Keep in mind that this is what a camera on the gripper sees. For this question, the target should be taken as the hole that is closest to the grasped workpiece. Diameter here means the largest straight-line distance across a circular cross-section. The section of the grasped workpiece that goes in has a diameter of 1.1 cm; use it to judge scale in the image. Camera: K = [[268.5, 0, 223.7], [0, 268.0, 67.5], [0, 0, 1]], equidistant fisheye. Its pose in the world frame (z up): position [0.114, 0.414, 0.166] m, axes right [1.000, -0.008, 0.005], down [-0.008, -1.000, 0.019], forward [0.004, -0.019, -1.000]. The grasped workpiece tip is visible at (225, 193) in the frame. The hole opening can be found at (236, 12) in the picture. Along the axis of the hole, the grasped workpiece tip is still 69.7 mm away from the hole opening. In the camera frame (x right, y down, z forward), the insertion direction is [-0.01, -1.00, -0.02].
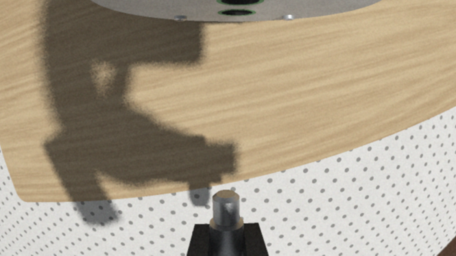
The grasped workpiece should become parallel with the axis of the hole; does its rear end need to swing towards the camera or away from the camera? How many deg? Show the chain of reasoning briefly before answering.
If it were straight, the grasped workpiece would be seen about 118° from end-on
It's seen about 117° from end-on
Its rear end leans 118 - 117 = 1° towards the camera, so its tip points away from the camera
Answer: Away, 1°
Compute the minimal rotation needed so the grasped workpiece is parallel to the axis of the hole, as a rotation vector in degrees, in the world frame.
[1, 0, -1]
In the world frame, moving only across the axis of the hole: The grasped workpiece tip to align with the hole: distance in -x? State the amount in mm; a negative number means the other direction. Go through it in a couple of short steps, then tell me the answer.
Move right ≈ 4.5 mm, along [1.00, 0.00, 0.03]
Move away from the camera ≈ -2.2 mm, along [0.03, 0.00, -1.00]
x: 4.5 × 1.0 + -2.2 × 0.03 = 4.4 mm
Answer: -4.4
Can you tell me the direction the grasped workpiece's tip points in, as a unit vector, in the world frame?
[-0.01, 1.00, -0.01]
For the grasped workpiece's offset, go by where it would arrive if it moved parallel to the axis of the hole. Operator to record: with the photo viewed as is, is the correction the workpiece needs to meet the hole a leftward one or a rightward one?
Rightward
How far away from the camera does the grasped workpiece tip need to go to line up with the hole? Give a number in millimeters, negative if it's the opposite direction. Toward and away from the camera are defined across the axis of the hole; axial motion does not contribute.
-2.2
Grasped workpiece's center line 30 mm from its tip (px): (227, 250)
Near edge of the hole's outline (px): (237, 9)
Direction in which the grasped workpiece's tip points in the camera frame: [-0.02, -1.00, -0.01]
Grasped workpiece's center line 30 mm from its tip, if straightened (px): (226, 249)
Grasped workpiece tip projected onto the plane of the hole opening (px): (224, 13)
